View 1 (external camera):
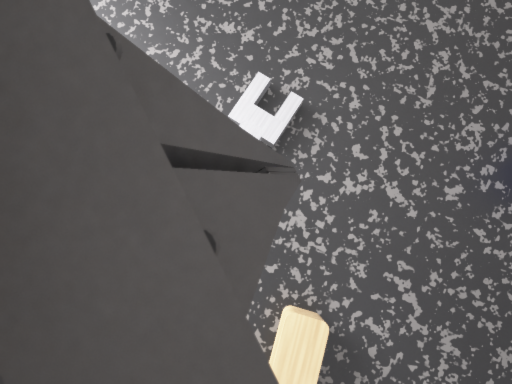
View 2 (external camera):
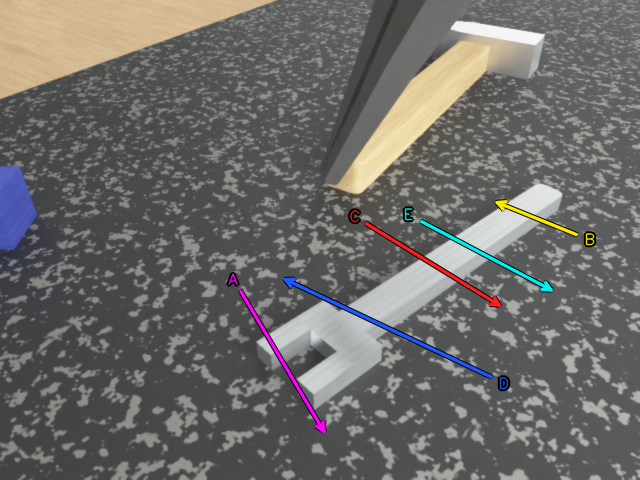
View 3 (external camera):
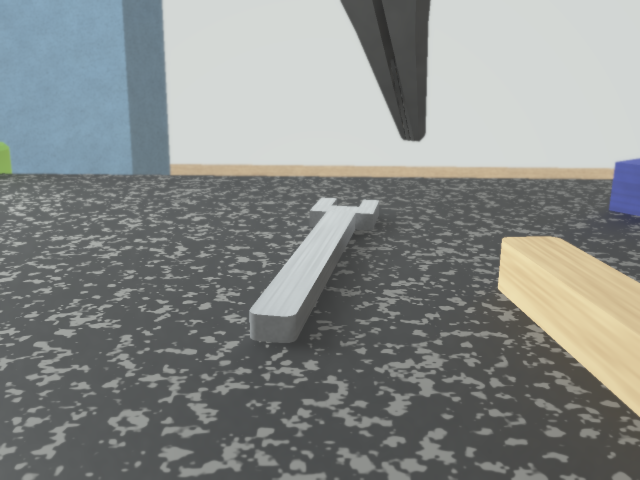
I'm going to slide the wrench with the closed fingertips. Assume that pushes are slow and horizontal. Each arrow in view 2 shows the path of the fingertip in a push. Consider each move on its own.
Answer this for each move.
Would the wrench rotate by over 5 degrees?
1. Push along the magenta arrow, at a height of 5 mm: Yes.
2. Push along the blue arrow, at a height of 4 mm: Yes.
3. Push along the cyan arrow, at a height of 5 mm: Yes.
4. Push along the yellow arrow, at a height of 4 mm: Yes.
